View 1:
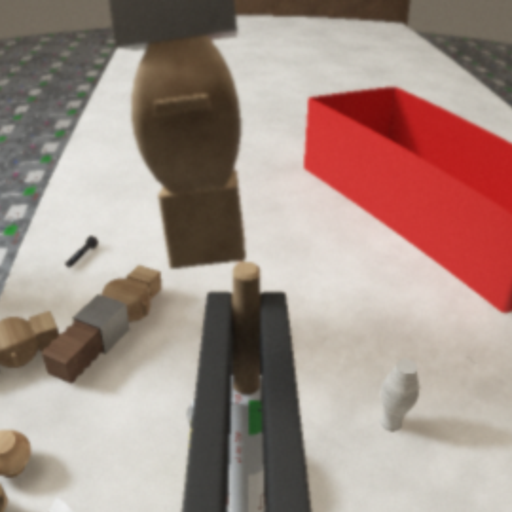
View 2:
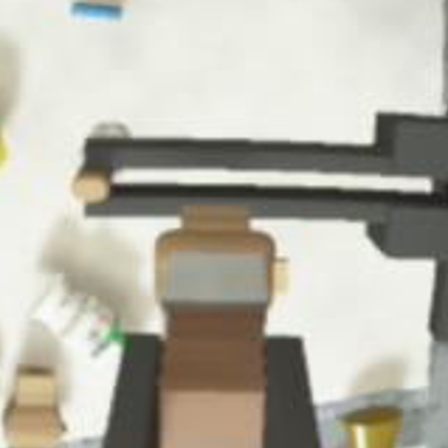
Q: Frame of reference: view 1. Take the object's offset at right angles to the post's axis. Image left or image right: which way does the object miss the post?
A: Image left
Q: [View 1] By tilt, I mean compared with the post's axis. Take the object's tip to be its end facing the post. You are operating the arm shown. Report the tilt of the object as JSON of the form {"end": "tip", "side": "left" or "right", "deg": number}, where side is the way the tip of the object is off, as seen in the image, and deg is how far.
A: {"end": "tip", "side": "right", "deg": 6}
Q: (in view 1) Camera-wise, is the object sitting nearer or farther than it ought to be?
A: nearer
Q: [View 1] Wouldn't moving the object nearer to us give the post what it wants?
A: No
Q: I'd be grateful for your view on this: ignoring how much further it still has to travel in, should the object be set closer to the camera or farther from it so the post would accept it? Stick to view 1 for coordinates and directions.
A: farther
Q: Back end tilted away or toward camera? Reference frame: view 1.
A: away
